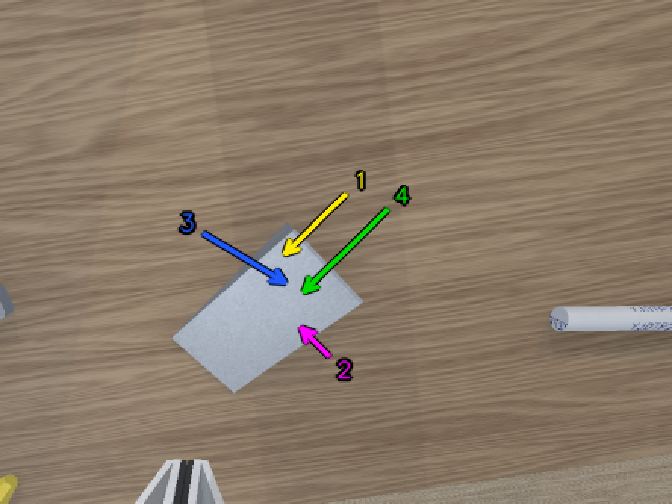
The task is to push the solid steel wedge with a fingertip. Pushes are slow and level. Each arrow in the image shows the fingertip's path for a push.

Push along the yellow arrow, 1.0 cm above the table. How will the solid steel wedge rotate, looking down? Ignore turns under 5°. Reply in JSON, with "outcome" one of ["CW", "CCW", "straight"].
{"outcome": "CCW"}
